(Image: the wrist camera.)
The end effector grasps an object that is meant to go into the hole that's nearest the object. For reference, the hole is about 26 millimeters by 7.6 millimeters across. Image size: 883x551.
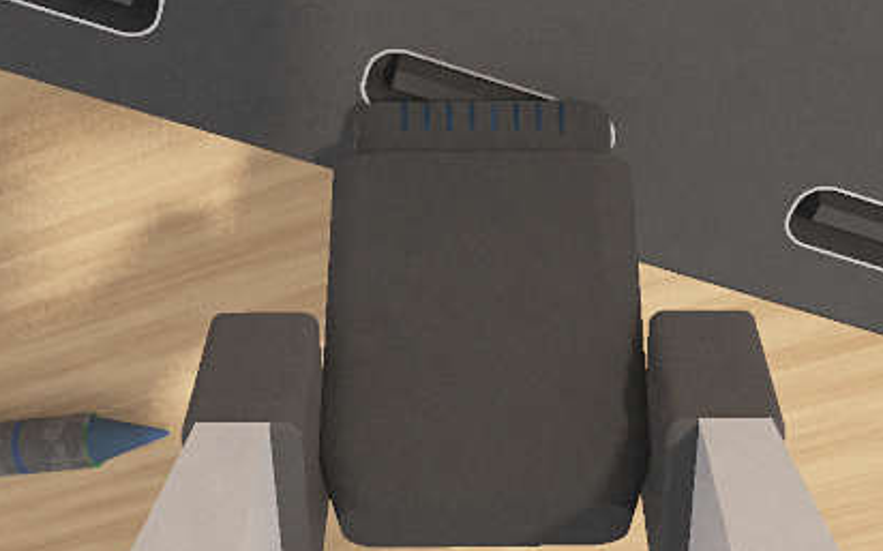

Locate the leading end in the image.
(483, 122)

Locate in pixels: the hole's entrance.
(489, 113)

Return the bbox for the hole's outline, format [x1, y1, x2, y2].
[365, 54, 611, 169]

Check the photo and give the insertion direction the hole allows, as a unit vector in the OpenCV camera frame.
[0.03, -0.66, 0.75]

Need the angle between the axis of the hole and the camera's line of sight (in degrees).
32.8

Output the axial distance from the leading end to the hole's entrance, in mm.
3.0

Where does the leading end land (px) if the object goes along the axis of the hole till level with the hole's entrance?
(484, 106)

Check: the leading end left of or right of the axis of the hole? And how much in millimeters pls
0.5 mm left

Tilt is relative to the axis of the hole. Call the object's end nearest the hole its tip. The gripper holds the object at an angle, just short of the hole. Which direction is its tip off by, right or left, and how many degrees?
Left, 5.5 degrees

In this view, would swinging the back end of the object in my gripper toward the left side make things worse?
No

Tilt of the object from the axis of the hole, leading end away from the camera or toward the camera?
toward

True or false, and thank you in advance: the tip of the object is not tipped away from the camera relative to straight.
True

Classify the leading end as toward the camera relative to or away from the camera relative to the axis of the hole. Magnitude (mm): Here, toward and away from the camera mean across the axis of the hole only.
0.8 mm toward

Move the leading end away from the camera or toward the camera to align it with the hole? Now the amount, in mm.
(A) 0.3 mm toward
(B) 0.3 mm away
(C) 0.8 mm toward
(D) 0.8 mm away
D

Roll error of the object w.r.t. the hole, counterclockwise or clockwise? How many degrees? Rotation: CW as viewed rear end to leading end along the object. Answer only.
17.5 degrees counterclockwise

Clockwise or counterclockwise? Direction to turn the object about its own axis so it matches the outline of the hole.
clockwise
